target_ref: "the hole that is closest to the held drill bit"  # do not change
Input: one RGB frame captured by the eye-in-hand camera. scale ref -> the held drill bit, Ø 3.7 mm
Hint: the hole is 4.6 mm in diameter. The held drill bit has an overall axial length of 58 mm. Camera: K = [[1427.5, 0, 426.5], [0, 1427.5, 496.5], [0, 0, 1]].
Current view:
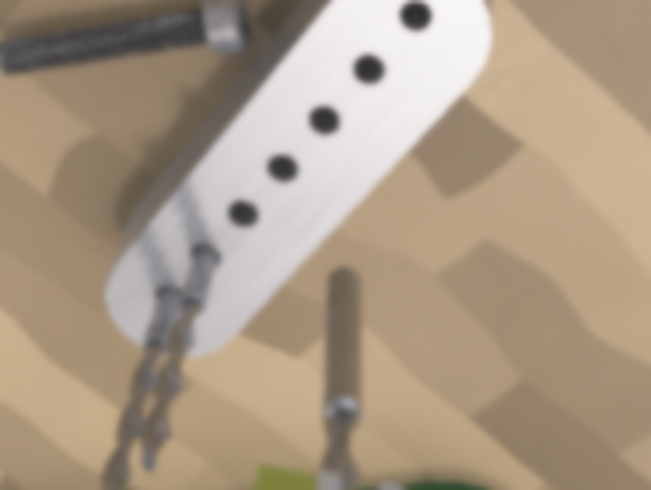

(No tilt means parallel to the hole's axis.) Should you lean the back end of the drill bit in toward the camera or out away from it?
away

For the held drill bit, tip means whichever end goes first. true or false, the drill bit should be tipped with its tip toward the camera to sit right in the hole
true

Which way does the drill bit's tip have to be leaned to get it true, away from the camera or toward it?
Toward

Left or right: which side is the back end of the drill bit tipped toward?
Right

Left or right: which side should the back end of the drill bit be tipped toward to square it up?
Left

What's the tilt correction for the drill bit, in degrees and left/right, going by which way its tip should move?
4° right

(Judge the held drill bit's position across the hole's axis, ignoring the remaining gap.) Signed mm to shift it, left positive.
1 mm

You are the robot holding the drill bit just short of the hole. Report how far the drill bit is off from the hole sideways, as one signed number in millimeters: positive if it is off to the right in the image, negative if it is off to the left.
+1 mm

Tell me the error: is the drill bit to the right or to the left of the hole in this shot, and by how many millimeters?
To the right, 1 millimeter

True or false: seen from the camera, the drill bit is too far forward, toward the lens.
False

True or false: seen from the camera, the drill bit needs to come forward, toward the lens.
True
